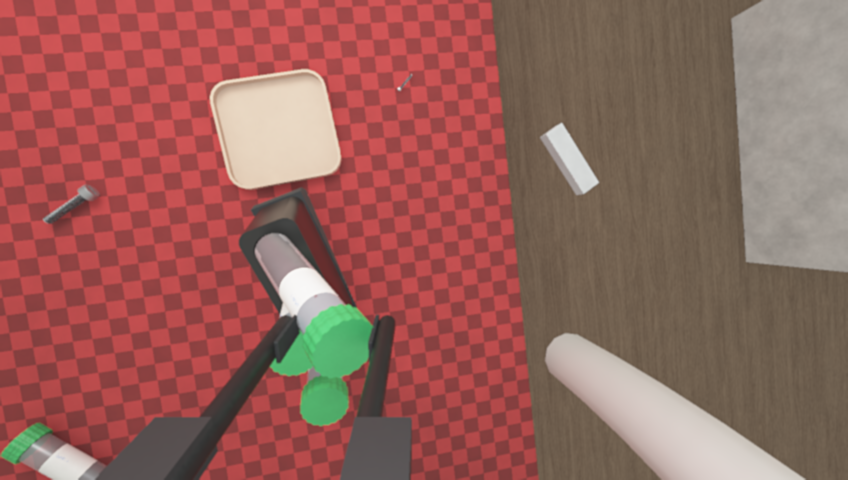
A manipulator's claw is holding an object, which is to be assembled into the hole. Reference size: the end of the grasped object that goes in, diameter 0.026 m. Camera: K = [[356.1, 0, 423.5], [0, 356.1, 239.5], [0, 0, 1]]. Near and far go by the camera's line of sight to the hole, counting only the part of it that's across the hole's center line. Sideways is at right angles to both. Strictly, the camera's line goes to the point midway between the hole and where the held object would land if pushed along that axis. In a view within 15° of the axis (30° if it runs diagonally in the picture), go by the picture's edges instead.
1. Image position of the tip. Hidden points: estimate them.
(273, 249)
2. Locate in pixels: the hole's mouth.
(272, 250)
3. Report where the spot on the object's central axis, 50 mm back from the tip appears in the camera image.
(293, 276)
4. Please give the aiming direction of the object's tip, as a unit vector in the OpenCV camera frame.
[-0.58, -0.34, 0.74]
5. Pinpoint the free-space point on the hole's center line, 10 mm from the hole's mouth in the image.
(270, 255)
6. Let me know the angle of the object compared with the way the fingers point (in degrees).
36 degrees
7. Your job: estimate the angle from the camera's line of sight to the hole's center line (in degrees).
21 degrees
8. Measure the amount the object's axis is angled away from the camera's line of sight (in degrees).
26 degrees
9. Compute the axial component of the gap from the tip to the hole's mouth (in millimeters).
9 mm
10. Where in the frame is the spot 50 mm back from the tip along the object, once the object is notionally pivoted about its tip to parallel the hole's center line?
(262, 276)
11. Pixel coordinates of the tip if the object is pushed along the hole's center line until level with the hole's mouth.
(275, 245)
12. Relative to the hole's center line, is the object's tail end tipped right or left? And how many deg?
right, 21 degrees
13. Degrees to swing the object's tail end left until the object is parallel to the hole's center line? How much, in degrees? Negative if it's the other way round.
21
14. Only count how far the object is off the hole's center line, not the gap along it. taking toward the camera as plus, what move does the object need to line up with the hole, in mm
-5 mm
